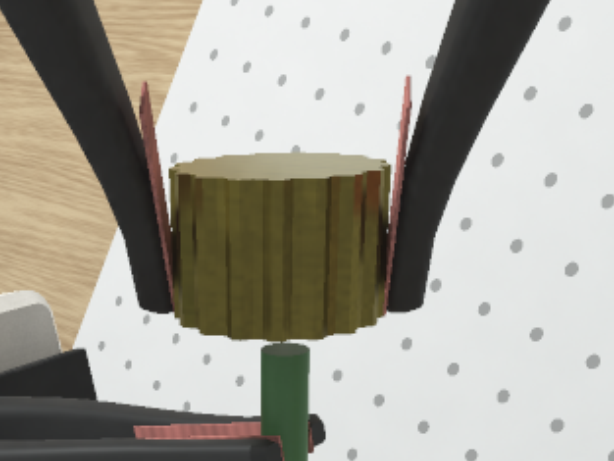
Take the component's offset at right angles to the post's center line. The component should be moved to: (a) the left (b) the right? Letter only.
b
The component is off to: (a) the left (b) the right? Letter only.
a
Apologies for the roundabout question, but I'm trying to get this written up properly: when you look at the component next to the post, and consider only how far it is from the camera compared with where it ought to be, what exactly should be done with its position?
Move it farther from the camera
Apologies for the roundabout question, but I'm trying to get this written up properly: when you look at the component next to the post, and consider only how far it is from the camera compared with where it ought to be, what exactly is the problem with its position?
It's too close to the camera
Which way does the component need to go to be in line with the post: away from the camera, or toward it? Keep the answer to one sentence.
It needs to go away from the camera.
